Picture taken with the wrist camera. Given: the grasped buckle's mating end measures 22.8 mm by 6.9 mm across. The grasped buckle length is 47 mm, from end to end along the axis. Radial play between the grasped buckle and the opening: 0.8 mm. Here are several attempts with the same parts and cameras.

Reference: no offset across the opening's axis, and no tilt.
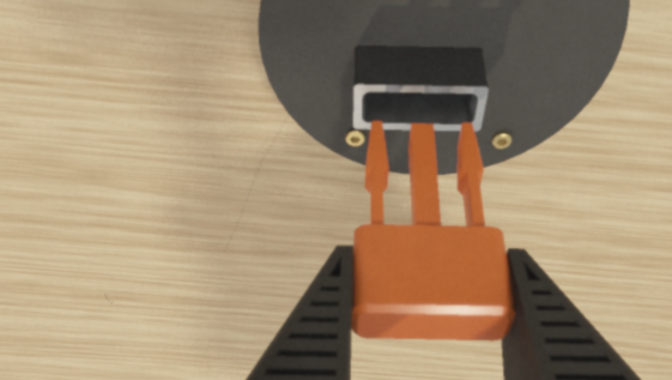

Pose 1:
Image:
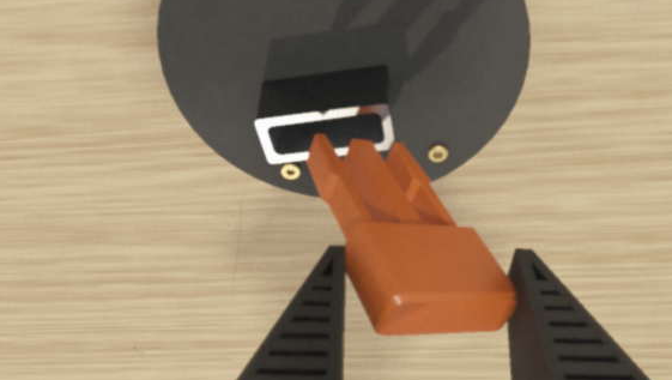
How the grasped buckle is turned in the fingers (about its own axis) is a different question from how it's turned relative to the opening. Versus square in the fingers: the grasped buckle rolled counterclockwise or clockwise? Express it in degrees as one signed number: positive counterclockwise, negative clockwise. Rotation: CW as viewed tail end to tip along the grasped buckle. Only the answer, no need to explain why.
-20

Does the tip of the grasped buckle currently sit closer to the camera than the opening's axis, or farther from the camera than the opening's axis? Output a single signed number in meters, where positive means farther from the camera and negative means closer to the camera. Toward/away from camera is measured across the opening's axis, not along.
+0.0007

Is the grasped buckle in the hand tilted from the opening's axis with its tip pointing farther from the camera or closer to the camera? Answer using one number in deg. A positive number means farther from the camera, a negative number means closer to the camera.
+5

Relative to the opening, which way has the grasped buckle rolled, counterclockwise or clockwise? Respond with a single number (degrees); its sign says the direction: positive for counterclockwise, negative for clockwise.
-31

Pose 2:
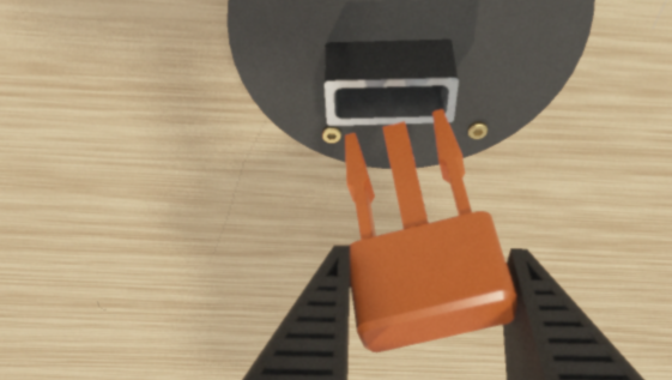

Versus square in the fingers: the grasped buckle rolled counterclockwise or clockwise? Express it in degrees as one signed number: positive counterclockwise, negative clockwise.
+15

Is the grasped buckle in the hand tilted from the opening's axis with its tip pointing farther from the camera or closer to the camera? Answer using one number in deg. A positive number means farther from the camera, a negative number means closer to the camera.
-1

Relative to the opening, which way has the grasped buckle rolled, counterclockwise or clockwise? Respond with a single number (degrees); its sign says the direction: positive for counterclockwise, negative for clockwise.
+13

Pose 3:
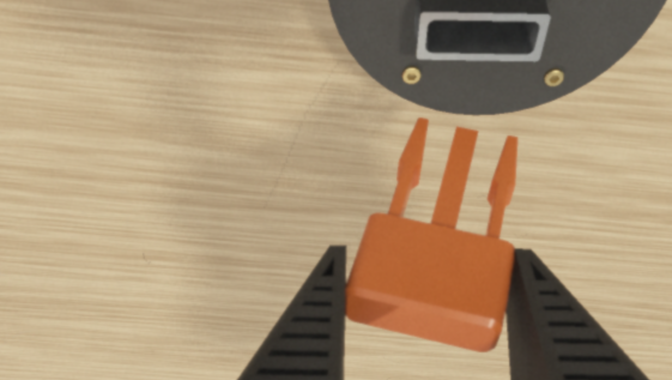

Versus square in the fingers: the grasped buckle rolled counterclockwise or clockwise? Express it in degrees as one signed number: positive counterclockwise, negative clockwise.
-1

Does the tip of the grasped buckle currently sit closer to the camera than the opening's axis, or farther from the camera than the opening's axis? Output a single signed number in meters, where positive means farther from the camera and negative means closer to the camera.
+0.0049

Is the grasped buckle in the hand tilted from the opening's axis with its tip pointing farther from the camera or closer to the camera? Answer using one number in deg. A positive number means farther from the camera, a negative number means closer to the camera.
+4

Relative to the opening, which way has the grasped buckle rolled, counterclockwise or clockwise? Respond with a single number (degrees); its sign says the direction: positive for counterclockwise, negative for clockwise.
-1

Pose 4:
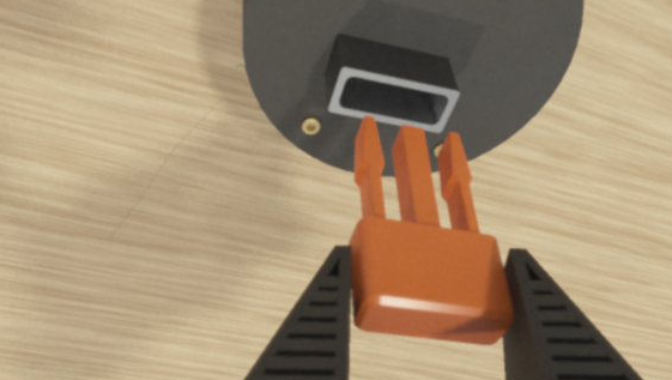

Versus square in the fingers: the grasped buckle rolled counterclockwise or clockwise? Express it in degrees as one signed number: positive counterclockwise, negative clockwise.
-16

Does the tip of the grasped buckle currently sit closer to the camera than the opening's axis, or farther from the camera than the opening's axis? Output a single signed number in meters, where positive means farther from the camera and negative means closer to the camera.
-0.0029

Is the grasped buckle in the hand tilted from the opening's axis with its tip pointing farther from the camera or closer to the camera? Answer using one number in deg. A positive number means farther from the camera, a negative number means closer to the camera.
-2

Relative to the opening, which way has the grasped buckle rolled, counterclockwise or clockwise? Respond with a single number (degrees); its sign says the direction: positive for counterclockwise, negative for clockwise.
+1

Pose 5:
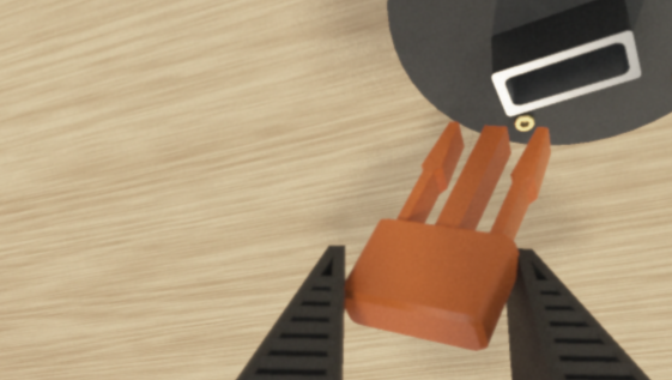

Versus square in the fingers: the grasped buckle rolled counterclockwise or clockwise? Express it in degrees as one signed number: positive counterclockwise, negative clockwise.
+19

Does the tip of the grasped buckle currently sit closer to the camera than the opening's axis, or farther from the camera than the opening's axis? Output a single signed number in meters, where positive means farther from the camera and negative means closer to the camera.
+0.0010

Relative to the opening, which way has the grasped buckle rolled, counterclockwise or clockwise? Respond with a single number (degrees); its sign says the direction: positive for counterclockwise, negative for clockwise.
-9
